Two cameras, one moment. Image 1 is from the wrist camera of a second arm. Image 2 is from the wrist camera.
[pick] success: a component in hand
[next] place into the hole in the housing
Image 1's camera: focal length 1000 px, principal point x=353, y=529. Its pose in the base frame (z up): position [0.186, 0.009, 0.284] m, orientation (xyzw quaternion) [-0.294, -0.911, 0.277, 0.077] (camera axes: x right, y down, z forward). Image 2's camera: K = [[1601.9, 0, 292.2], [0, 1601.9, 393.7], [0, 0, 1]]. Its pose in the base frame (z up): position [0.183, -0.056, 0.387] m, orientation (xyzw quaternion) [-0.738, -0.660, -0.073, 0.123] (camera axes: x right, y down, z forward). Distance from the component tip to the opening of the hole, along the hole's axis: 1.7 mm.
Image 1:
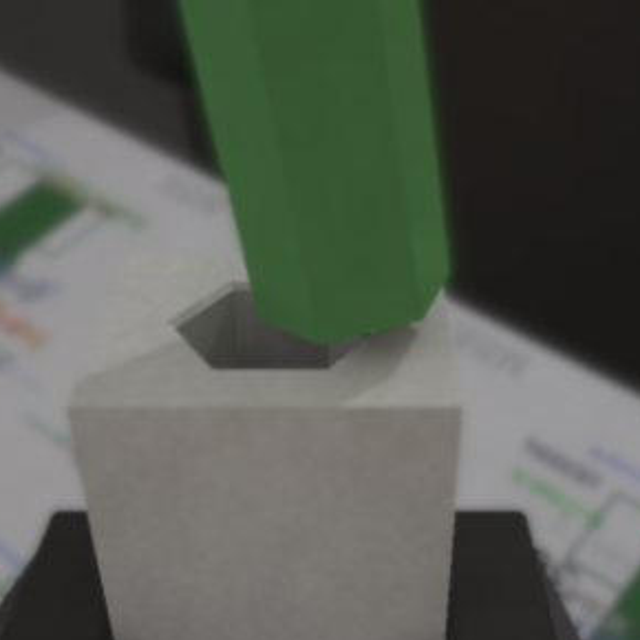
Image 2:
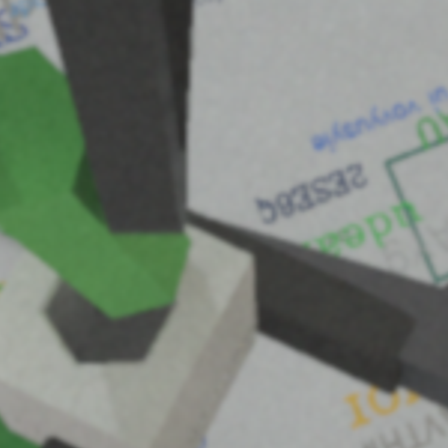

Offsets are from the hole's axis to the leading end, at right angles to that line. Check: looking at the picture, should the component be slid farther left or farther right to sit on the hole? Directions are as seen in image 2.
Farther left
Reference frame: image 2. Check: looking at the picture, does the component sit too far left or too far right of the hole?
Too far right
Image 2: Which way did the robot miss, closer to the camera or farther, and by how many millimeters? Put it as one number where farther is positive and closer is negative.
+3.5 mm
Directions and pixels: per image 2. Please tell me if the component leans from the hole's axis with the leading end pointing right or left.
Right
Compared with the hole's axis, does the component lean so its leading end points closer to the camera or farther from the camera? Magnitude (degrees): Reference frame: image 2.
6° farther
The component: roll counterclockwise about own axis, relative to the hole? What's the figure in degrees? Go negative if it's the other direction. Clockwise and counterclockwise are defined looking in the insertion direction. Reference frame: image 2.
+11
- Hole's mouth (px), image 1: x=275, y=322
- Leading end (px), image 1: x=355, y=296
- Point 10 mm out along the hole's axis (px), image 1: x=266, y=154
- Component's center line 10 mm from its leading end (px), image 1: x=323, y=124
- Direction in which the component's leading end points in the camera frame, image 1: [0.17, 0.78, 0.61]
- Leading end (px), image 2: x=130, y=257
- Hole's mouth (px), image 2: x=108, y=307
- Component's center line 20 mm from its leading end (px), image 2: x=85, y=210
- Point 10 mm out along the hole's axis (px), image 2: x=96, y=273
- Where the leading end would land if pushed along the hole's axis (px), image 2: x=132, y=263
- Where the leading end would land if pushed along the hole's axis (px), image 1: x=355, y=321
